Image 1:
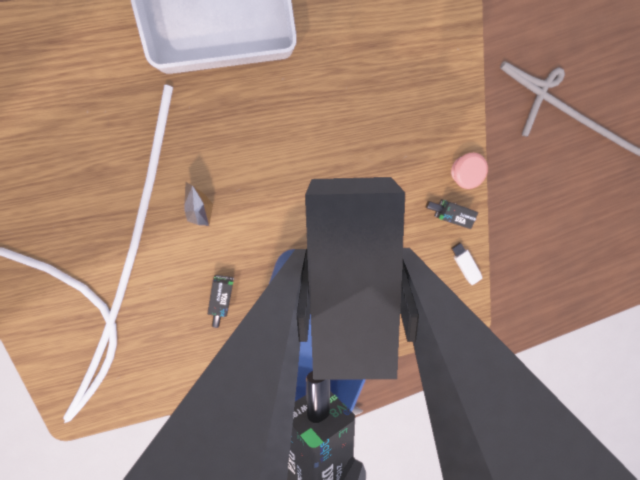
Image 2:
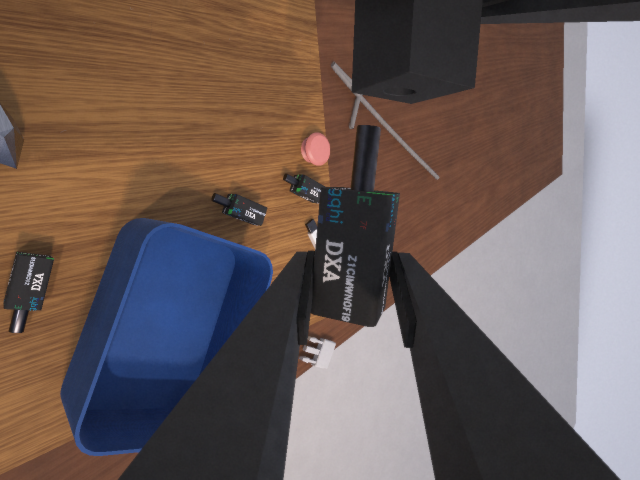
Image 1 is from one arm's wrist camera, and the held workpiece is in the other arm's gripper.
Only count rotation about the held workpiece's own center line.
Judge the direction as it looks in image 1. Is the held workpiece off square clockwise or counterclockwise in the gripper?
Clockwise
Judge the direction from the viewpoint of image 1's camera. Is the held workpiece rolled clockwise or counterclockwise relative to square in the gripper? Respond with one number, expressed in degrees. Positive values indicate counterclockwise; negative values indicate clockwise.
-16.1
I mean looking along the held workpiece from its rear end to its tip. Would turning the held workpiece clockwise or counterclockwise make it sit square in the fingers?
Clockwise
